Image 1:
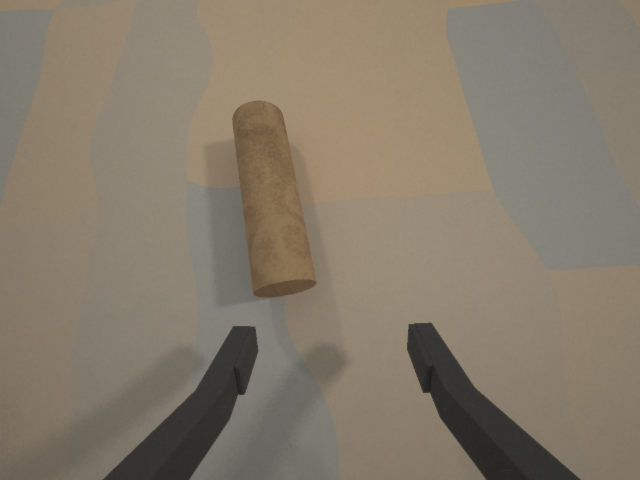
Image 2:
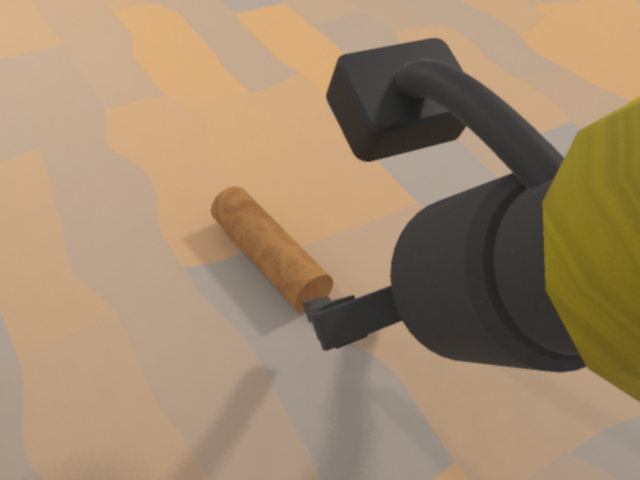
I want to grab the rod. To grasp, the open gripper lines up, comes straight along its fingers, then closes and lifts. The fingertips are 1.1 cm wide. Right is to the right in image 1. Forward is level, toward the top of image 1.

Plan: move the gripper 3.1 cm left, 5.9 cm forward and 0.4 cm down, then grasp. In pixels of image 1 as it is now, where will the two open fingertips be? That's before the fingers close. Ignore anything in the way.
[202, 203] and [323, 200]

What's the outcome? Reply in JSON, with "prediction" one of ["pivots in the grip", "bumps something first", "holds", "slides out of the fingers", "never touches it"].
{"prediction": "slides out of the fingers"}
